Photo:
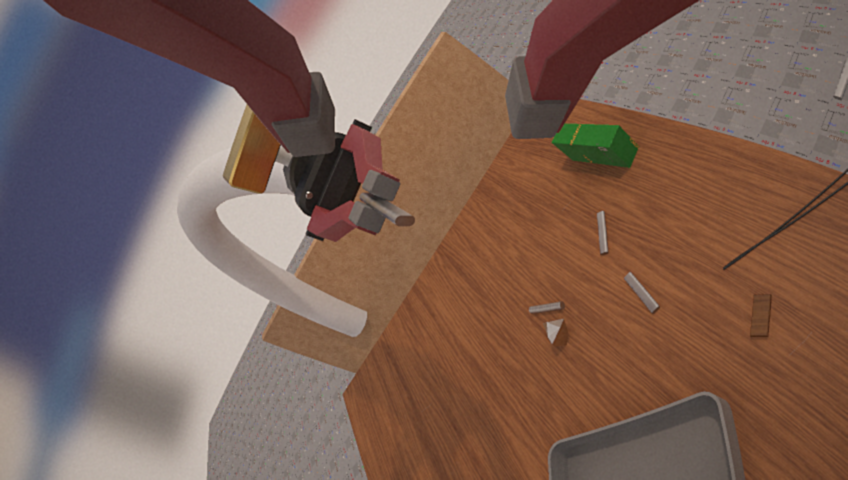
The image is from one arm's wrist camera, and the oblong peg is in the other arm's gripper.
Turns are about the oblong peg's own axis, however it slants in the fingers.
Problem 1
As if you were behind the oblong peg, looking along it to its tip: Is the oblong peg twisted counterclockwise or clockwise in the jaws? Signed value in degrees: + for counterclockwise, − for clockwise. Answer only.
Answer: -21
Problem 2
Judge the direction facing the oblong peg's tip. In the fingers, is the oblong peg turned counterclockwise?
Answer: yes
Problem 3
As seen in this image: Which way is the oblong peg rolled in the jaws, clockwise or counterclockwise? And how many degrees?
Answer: counterclockwise, 21 deg
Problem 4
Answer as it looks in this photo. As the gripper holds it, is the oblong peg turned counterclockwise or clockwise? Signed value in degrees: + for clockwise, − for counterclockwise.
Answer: -21
